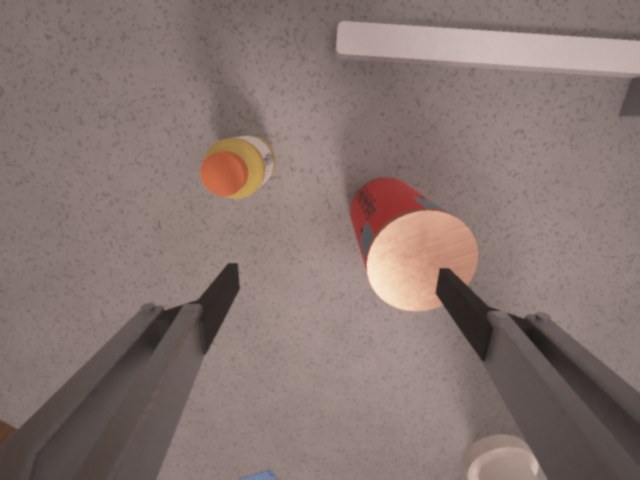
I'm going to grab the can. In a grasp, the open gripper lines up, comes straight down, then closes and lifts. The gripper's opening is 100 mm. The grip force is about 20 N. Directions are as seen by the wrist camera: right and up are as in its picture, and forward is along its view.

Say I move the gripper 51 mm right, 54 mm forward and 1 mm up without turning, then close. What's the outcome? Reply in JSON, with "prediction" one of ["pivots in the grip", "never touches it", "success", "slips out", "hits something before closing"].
{"prediction": "success"}

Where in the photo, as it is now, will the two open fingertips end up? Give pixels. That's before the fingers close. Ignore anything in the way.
(335, 265) and (482, 268)

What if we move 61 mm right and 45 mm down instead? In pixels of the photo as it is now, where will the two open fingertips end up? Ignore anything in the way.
(361, 366) and (559, 371)

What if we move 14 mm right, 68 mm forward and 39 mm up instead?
(283, 211) and (421, 215)

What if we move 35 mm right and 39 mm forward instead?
(311, 269) and (469, 272)

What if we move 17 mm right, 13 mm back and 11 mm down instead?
(267, 303) and (484, 308)

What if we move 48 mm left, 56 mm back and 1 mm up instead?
(46, 294) and (356, 301)

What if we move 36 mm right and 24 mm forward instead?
(312, 271) and (484, 275)

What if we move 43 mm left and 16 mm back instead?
(134, 280) and (355, 285)

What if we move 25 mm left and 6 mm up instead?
(189, 265) and (387, 269)
